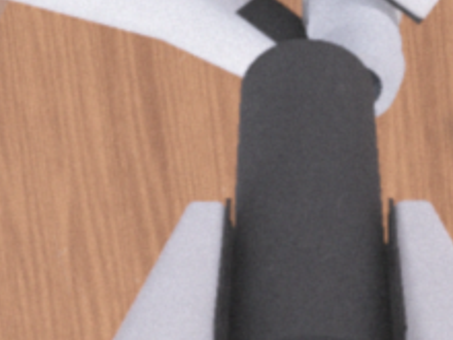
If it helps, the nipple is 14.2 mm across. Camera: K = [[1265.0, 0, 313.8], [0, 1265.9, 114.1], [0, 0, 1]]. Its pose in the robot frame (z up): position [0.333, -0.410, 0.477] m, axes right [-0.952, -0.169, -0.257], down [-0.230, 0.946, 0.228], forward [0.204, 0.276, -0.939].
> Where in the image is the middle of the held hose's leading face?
[306, 90]
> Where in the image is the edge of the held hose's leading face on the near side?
[304, 37]
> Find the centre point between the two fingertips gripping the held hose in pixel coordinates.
[309, 245]
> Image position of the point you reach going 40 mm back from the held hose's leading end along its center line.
[309, 305]
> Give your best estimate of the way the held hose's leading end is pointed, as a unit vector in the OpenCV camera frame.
[-0.01, -0.64, 0.77]
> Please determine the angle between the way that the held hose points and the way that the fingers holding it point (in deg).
10°
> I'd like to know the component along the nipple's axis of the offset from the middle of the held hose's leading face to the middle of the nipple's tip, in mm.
1.8 mm
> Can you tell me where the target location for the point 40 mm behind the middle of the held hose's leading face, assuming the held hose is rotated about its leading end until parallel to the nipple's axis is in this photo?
[306, 259]
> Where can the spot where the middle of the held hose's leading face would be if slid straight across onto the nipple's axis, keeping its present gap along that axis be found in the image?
[358, 93]
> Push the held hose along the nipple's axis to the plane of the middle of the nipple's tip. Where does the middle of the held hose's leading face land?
[306, 85]
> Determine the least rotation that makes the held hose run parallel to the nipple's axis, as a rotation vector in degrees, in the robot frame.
[10, 2, 3]
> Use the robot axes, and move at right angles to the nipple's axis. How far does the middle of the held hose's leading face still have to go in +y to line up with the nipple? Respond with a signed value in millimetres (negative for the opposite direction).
-0.8
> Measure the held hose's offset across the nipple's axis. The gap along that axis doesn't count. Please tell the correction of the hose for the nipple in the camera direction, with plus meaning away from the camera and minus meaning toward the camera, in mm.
+0.7 mm
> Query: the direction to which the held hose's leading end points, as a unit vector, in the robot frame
[0.32, -0.39, -0.86]
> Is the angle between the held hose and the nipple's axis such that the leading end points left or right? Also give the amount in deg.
0°
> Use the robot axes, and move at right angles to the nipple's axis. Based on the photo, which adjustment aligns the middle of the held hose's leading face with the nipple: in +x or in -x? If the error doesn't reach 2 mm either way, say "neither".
-x
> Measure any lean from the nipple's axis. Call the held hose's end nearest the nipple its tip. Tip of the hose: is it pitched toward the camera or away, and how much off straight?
Toward, 10°
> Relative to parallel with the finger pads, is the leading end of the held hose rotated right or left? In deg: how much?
left, 1°
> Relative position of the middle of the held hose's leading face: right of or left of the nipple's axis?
left
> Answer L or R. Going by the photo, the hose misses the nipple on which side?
L
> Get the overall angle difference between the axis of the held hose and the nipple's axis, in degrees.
10°
